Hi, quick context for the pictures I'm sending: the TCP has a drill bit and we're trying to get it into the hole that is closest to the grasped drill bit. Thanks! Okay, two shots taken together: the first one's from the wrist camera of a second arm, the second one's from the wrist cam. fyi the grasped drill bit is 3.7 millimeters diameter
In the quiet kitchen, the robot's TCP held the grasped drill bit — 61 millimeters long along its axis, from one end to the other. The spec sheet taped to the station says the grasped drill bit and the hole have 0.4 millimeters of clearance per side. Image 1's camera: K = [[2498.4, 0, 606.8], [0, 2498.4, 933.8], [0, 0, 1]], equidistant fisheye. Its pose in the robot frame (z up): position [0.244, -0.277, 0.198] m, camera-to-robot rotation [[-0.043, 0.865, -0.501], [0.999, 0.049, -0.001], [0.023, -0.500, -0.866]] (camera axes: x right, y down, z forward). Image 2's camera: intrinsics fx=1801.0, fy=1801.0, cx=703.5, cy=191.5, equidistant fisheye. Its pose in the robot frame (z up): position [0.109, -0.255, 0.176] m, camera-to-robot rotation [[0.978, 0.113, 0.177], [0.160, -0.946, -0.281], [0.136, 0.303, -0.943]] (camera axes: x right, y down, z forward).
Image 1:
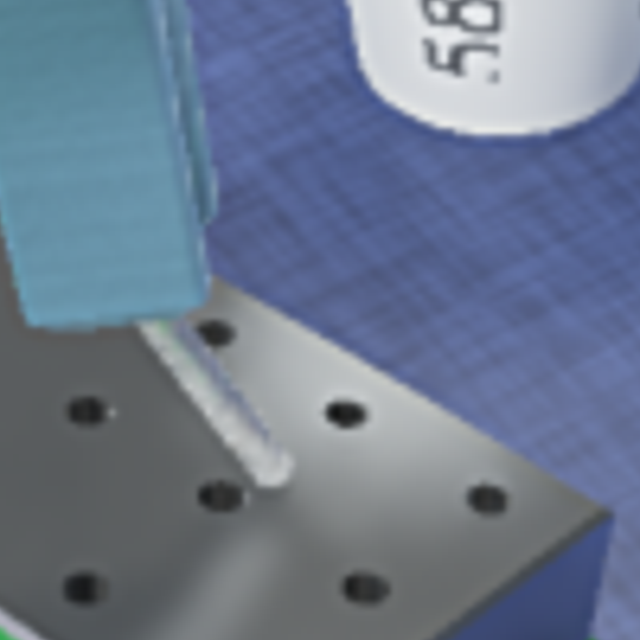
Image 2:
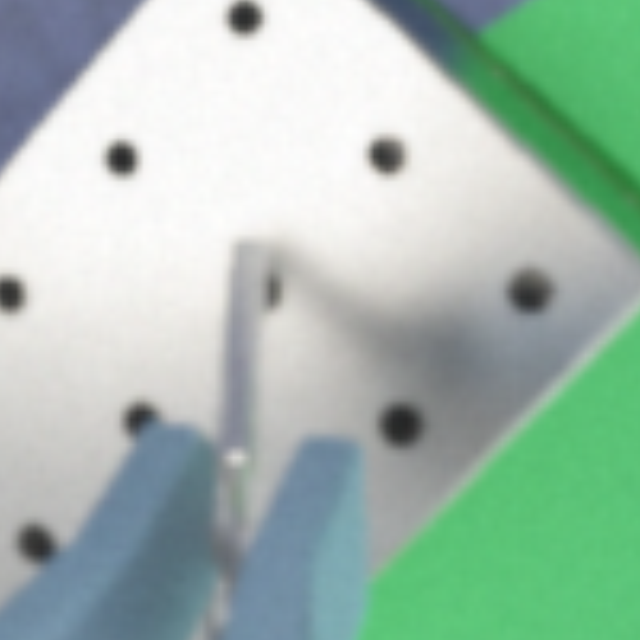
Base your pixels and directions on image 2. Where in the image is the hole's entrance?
(259,293)

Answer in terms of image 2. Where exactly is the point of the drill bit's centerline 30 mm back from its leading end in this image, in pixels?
(234,497)

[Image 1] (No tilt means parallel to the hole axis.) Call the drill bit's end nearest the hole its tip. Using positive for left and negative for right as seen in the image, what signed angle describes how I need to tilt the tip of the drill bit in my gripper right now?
28°

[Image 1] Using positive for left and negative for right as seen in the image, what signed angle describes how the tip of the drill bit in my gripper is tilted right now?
-28°

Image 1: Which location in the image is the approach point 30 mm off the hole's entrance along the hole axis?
(239,228)

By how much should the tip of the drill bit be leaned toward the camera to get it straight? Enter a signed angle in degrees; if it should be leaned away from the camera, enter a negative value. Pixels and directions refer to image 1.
13°

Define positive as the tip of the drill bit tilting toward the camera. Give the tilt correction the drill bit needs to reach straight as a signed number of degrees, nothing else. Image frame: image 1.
13

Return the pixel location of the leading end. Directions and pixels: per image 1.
(276,473)

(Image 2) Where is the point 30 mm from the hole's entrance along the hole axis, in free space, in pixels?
(158,379)

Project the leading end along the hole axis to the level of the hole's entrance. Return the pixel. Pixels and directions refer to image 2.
(255,239)

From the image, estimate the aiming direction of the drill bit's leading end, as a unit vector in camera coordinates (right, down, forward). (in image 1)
[0.32, 0.41, 0.85]

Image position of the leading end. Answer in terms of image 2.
(247,245)

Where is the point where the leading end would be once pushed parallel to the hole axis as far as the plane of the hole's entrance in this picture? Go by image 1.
(274,496)

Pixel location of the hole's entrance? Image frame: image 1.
(221,496)

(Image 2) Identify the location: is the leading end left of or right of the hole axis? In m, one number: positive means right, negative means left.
-0.0001
